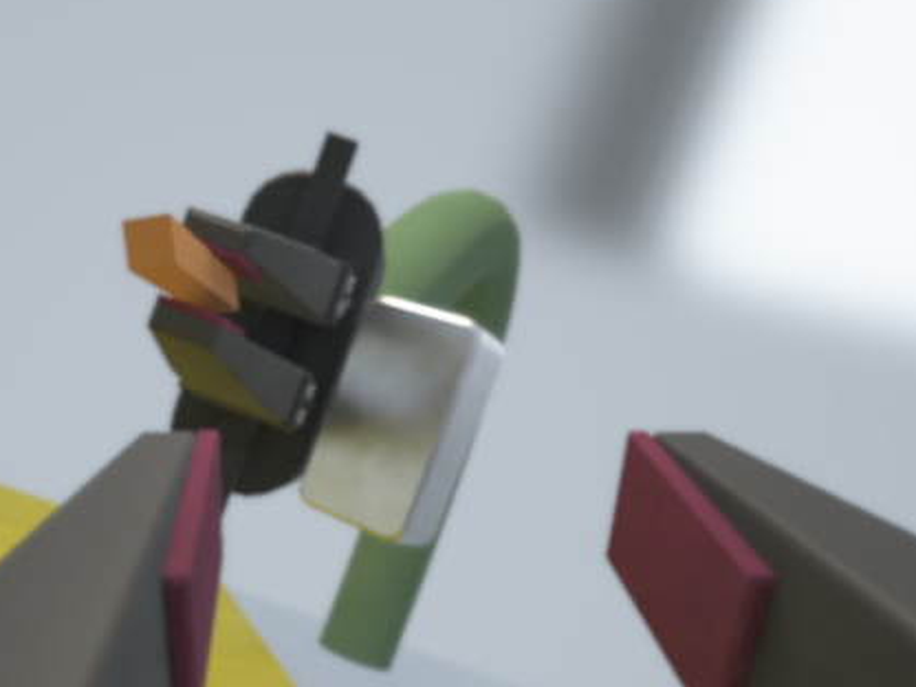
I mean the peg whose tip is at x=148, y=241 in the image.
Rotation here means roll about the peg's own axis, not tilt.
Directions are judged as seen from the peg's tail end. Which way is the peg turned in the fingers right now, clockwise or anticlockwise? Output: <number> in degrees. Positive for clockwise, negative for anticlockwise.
28
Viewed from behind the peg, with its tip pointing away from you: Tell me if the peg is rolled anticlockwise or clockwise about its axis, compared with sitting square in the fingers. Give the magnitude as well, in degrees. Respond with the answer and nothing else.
clockwise, 28 degrees
